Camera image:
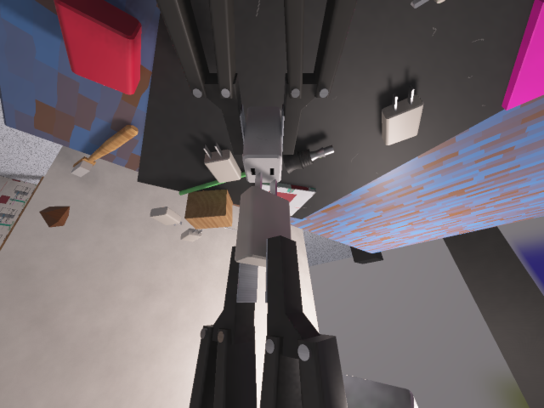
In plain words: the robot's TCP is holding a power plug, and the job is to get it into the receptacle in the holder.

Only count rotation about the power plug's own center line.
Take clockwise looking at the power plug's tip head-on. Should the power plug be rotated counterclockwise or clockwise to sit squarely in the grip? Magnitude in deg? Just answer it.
12° counterclockwise

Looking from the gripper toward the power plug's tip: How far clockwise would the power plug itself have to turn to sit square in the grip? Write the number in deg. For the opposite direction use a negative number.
+12
